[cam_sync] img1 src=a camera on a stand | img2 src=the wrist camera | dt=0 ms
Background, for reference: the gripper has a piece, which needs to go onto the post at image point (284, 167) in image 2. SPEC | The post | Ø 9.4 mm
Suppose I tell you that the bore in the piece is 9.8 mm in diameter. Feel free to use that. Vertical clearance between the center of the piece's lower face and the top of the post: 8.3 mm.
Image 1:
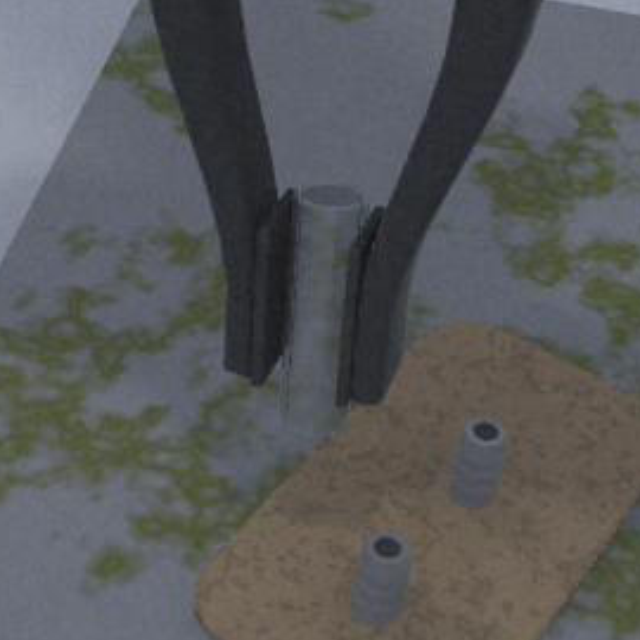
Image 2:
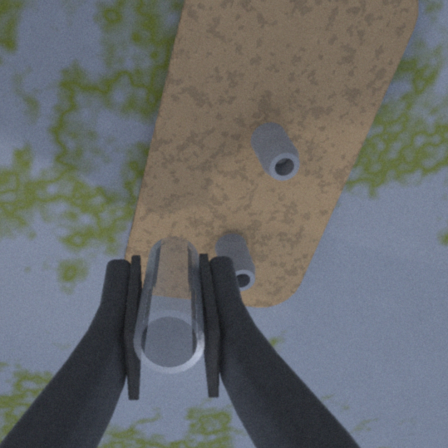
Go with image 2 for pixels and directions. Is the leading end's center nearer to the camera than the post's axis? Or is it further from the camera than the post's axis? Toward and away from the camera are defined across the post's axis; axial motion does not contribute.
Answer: Further
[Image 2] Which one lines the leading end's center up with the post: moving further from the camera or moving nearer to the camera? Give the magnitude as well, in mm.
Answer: 9.0 mm nearer
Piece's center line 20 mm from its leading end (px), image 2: [171, 293]
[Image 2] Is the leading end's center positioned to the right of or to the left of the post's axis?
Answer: Left
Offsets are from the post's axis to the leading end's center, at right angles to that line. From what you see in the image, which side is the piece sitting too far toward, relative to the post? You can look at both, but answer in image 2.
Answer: The left
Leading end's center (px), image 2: [173, 260]
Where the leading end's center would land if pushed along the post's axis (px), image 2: [170, 240]
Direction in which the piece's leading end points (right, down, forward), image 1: [-0.05, 0.86, 0.51]
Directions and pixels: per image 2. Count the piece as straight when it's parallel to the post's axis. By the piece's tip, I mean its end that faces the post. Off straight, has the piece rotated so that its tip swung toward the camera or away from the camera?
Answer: Away from the camera
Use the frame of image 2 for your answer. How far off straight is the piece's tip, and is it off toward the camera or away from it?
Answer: 17°, away from the camera
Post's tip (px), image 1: [485, 431]
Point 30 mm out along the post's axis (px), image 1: [518, 307]
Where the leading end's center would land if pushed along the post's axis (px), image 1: [308, 455]
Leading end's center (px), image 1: [313, 423]
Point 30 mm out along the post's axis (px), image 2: [325, 236]
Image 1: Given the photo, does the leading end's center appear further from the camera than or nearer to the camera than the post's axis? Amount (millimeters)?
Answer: 14.7 mm nearer
